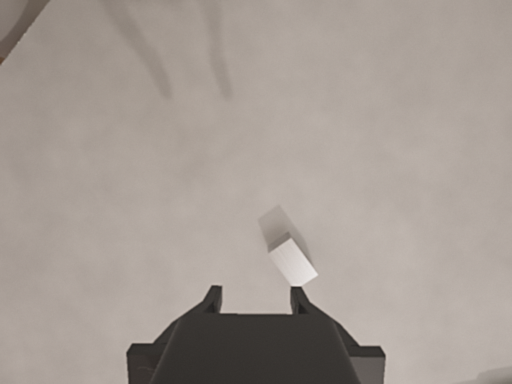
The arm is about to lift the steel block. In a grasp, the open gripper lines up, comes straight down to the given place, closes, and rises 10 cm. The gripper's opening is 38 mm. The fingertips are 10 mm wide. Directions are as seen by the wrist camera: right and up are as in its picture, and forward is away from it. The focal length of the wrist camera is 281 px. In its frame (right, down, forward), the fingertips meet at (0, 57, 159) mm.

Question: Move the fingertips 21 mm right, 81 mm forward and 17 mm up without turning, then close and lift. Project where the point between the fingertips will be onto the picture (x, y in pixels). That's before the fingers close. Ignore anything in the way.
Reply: (280, 239)

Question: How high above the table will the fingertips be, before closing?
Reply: 8 mm

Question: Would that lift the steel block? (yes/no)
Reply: no
